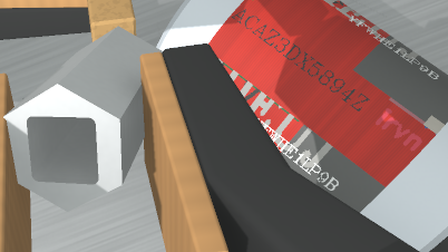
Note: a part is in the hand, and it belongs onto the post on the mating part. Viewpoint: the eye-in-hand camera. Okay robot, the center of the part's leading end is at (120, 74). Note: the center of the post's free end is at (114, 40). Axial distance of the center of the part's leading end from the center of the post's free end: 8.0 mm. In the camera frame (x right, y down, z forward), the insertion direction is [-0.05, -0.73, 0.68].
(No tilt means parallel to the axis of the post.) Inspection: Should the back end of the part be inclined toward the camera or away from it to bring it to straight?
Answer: The back end should be inclined 25° away from the camera.
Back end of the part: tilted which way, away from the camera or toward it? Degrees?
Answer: Toward the camera, 25°
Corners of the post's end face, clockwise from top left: (90, 24), (135, 18), (137, 56), (94, 61)
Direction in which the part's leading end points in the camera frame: [0.26, -0.41, 0.87]
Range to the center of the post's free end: 9.1 cm
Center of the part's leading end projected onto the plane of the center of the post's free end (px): (114, 40)
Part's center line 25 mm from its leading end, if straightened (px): (144, 216)
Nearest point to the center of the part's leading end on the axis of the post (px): (120, 74)
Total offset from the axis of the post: 0.1 mm
